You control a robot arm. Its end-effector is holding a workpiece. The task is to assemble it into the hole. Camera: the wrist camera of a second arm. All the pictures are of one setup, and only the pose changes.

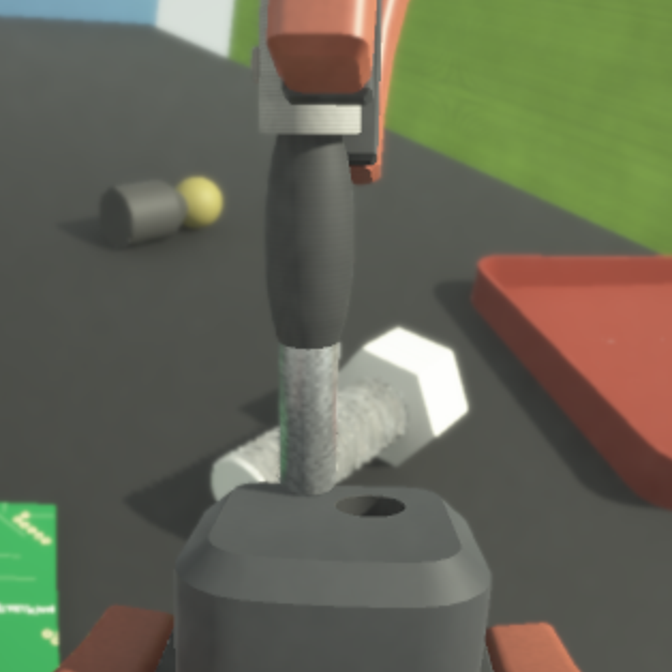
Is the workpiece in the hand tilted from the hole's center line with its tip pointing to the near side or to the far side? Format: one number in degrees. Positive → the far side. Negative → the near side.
12

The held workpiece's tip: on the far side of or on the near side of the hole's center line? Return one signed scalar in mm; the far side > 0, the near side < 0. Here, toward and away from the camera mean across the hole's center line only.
3.7

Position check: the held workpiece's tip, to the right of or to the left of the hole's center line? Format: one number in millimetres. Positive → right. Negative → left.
-5.2

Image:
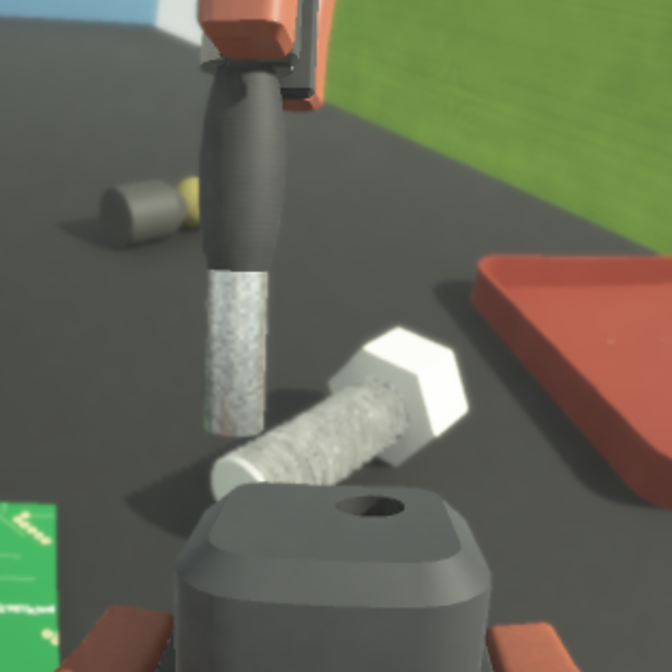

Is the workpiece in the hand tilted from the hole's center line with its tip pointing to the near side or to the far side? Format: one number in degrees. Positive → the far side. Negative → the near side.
2

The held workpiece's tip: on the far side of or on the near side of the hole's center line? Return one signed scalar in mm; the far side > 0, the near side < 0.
1.6

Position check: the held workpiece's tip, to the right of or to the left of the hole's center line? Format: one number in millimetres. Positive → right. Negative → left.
-11.3

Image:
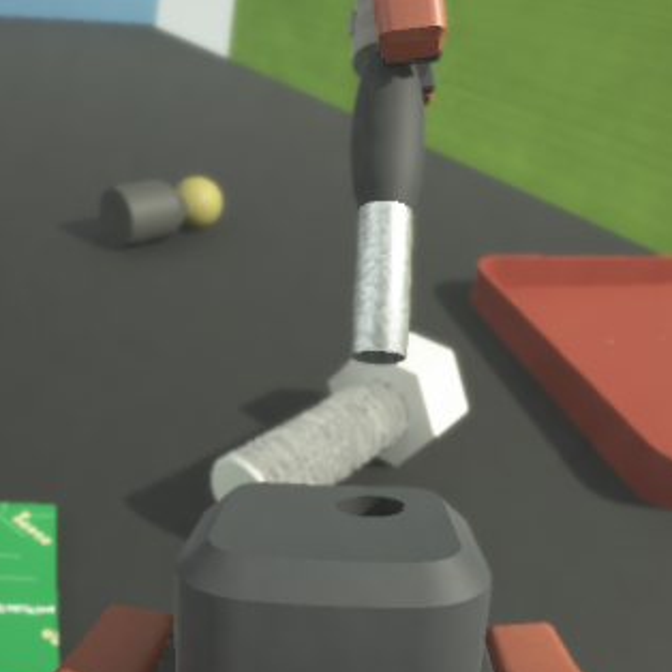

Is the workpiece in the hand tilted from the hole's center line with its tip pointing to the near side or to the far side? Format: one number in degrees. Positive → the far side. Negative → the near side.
-22

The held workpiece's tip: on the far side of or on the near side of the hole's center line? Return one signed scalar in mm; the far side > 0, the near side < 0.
2.1

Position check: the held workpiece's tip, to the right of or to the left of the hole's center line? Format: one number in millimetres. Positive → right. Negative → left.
0.1

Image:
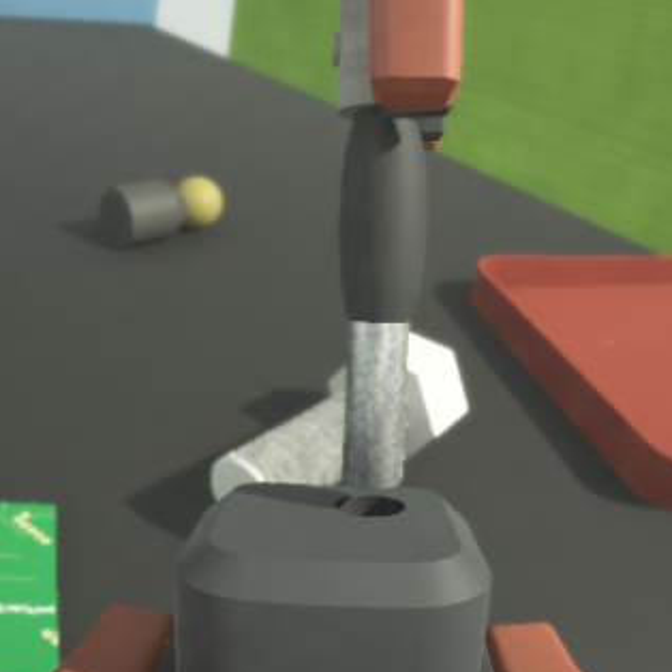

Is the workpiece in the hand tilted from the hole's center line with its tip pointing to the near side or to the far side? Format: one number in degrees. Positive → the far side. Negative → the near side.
0

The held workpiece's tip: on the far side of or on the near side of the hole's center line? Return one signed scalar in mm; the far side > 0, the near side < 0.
0.0

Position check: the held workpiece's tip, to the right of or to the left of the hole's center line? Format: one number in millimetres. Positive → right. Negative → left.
0.0
